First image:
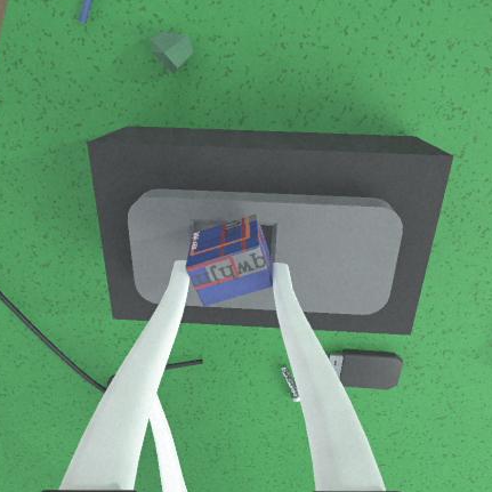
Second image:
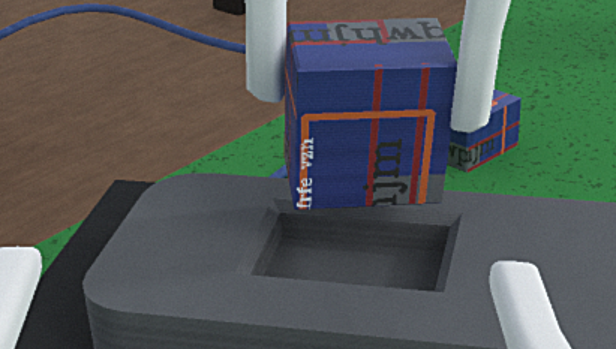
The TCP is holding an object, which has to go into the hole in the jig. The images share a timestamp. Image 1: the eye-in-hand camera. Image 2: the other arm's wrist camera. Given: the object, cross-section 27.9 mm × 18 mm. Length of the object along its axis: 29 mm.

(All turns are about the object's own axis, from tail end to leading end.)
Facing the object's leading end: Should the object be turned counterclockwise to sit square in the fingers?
Yes
